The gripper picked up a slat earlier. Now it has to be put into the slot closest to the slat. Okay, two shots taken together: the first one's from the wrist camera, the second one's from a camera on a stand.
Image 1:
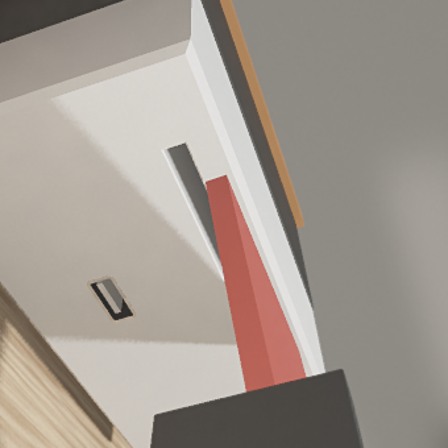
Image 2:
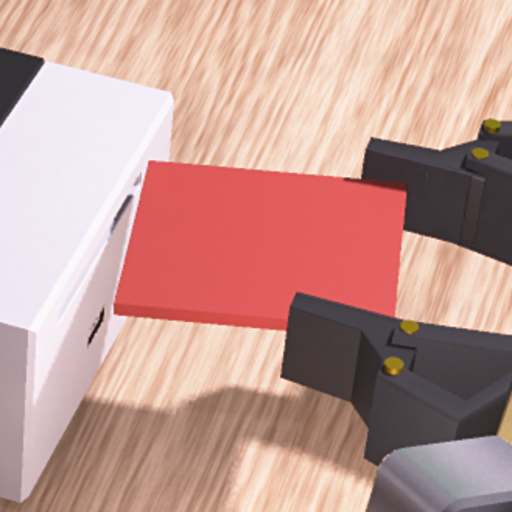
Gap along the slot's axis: 8.2 mm
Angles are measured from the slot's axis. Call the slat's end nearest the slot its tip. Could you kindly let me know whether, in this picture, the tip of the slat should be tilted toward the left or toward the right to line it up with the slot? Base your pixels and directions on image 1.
The tip should be tilted toward the right.
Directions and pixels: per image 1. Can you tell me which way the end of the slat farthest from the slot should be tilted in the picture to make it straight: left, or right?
Left
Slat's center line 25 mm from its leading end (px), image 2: [227, 243]
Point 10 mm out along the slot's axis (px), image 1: [230, 297]
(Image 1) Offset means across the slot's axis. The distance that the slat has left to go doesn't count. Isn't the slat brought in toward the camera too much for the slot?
Yes
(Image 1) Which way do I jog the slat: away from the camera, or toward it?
away
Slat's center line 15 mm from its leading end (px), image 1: [275, 341]
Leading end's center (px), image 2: [131, 234]
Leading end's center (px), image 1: [260, 281]
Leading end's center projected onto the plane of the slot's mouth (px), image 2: [102, 226]
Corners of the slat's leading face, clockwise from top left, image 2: [148, 160], [148, 171], [113, 315], [113, 303]
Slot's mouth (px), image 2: [101, 246]
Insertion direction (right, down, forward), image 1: [-0.09, -0.62, 0.78]
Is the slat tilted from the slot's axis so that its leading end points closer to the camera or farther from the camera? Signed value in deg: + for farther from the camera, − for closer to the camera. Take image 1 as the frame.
-10
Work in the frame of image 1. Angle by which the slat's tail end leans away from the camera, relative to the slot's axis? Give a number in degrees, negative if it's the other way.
10
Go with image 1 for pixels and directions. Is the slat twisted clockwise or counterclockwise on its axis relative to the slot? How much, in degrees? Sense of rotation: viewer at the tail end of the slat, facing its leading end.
1 degree clockwise
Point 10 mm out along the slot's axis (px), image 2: [137, 255]
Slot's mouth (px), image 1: [228, 266]
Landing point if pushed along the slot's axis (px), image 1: [257, 256]
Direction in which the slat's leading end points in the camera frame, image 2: [-0.99, -0.09, 0.08]
